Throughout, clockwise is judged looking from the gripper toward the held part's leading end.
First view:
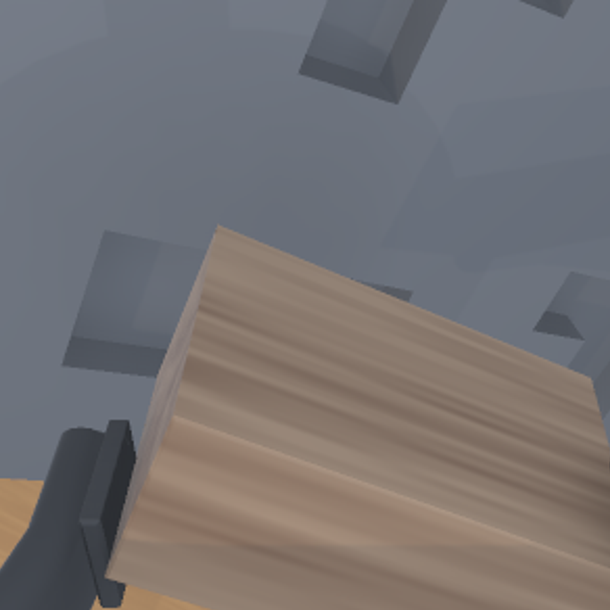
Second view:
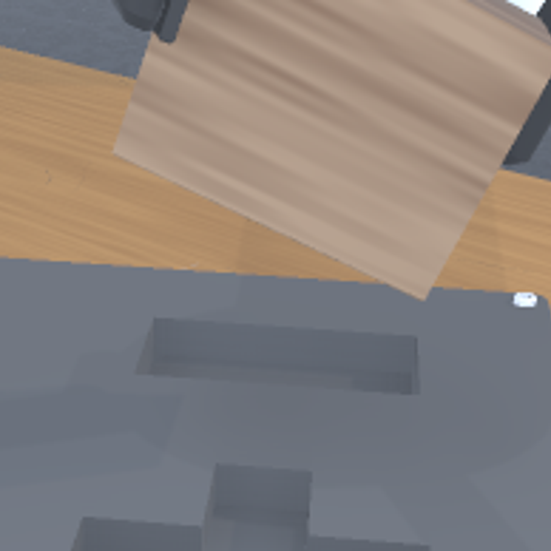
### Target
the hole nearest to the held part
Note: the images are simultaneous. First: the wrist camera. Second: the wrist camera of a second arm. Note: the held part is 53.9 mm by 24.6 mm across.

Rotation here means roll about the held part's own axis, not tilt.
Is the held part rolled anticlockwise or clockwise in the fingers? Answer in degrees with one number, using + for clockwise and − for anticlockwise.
25
